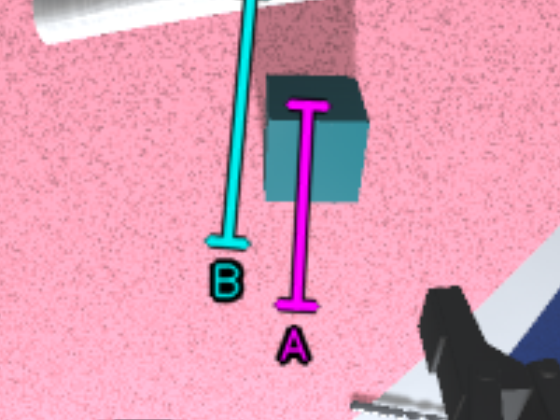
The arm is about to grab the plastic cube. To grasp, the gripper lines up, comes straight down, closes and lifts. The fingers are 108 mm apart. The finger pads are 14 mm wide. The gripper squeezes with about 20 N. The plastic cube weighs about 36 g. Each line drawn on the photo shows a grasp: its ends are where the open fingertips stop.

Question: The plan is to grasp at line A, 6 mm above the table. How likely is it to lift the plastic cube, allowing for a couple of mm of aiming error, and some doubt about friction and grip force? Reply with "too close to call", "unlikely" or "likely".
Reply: unlikely
